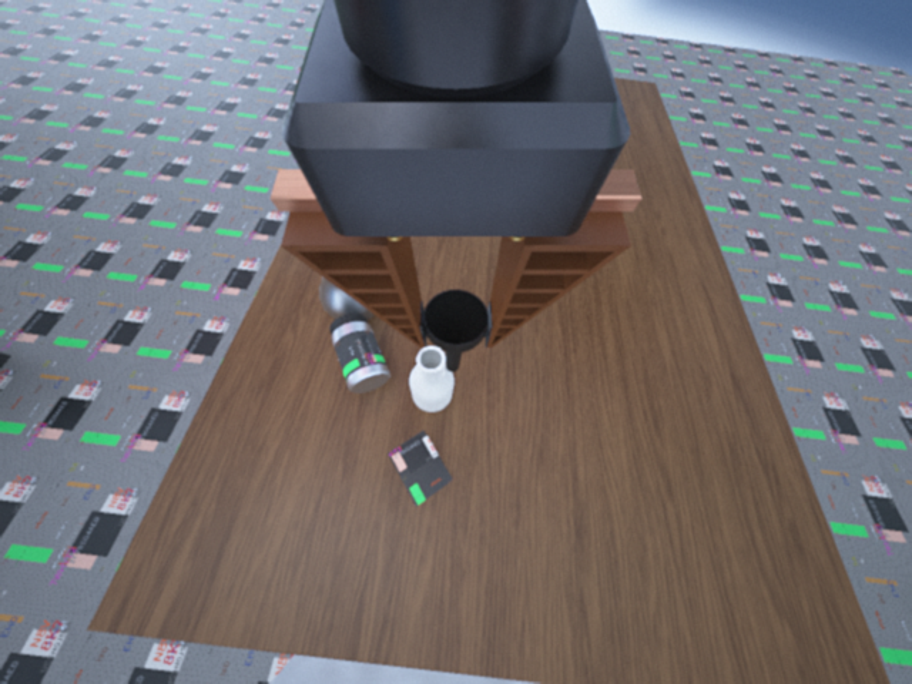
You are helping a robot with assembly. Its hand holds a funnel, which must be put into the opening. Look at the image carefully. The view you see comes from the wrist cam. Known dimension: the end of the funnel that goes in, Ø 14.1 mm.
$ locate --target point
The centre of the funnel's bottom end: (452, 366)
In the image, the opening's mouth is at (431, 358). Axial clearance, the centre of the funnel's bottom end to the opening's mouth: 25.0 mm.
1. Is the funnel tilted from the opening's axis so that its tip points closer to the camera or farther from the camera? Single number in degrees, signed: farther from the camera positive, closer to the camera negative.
+1

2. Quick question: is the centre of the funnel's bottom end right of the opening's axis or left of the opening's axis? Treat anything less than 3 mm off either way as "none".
Right

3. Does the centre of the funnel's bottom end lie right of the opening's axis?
Yes

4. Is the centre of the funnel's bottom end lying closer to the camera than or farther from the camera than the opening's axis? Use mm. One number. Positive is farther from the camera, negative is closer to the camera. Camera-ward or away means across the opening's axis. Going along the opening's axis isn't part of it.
-16.3

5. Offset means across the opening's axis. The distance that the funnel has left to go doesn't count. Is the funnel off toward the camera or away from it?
toward
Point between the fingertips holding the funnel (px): (456, 336)
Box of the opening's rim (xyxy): [419, 348, 442, 369]
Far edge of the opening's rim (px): (431, 348)
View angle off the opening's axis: 23°
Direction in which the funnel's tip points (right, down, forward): [-0.04, 0.44, 0.90]
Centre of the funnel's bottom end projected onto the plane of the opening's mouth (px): (451, 376)
